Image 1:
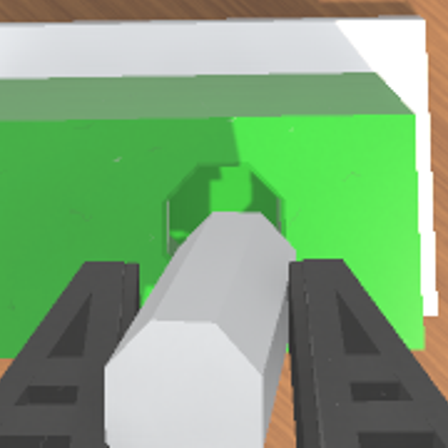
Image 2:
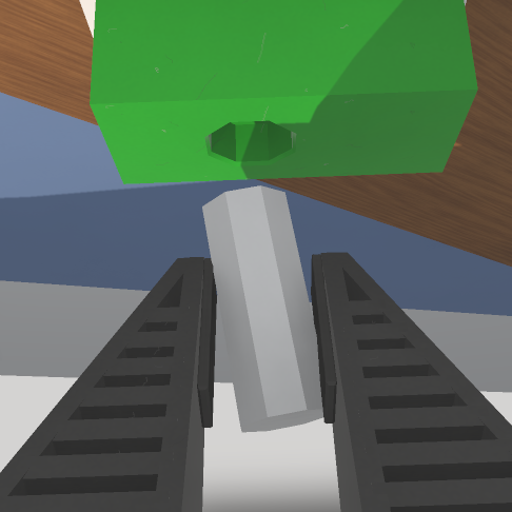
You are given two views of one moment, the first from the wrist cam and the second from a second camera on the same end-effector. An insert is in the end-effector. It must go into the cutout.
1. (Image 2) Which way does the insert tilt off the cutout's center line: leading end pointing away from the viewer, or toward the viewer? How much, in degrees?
0 degrees
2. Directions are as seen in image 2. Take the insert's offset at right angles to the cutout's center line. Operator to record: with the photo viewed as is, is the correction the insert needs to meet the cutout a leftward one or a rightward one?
Rightward
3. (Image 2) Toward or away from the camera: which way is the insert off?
Toward the camera
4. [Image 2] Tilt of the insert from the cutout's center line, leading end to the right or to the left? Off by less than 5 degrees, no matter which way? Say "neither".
left
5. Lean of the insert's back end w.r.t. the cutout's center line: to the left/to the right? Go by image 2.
right
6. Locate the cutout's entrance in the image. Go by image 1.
x=224, y=227
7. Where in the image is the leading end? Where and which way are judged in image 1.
x=237, y=275
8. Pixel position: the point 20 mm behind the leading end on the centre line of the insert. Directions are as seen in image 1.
x=213, y=333
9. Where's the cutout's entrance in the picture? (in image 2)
x=251, y=144
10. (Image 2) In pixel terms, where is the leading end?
x=244, y=206
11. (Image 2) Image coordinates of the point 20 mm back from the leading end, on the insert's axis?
x=264, y=311
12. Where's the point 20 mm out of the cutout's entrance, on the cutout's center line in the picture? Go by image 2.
x=254, y=242
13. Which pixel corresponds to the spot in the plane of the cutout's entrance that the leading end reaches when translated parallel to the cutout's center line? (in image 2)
x=242, y=139
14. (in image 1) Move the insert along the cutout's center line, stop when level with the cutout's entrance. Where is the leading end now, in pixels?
x=235, y=242
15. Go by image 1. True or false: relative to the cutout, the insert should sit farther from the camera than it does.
False
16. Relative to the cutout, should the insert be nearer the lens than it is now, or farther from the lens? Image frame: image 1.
Nearer
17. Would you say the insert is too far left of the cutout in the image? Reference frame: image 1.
No
